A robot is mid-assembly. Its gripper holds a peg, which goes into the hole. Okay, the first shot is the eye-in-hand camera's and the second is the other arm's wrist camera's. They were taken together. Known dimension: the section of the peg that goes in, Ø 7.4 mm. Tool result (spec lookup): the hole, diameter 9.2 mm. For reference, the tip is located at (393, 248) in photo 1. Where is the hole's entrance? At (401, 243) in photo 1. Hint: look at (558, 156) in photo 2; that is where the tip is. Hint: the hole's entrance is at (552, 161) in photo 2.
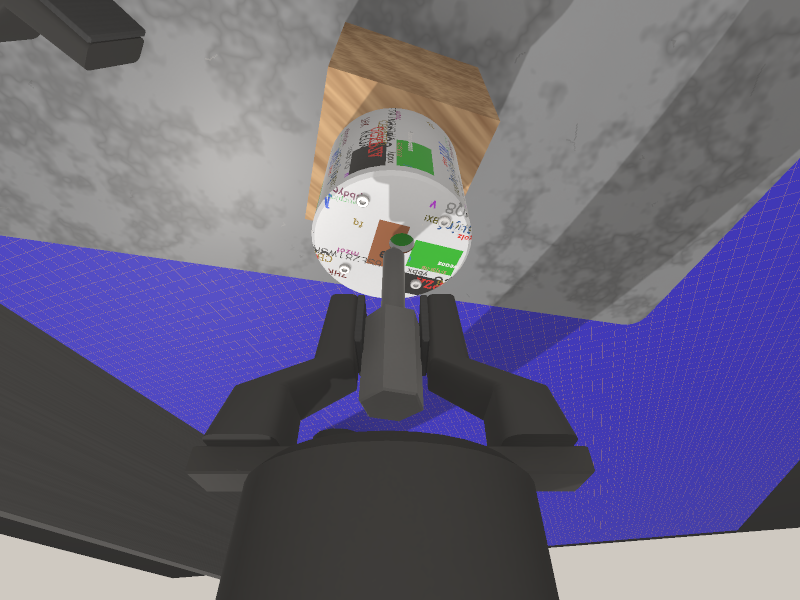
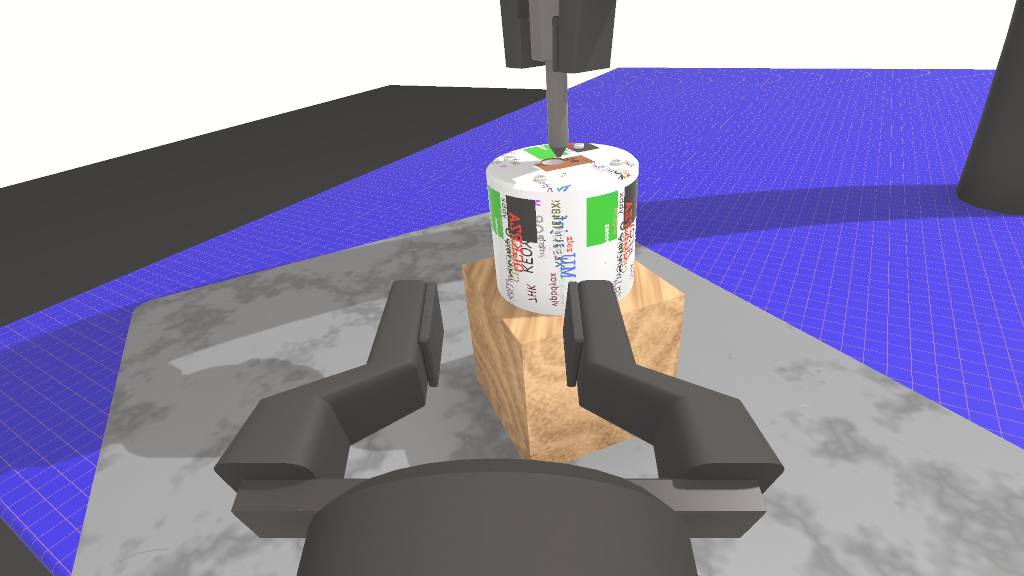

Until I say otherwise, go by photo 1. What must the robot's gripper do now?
Move the peg 0.3 cm to the right. Then slide it straight in.
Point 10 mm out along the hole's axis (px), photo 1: (402, 261)
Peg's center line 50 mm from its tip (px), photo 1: (392, 366)
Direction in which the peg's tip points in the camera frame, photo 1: [0.00, -0.72, 0.69]
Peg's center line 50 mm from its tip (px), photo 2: (554, 6)
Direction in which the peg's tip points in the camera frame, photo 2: [0.07, 0.87, 0.50]
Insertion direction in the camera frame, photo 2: [0.07, 0.86, 0.50]
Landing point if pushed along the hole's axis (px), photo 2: (559, 162)
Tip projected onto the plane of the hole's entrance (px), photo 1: (394, 244)
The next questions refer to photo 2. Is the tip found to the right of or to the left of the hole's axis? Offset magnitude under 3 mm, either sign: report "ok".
ok
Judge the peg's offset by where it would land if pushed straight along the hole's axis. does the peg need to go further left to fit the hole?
yes
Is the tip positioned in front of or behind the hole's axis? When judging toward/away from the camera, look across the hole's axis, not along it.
In front
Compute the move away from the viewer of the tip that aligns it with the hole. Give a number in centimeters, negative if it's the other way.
0.2
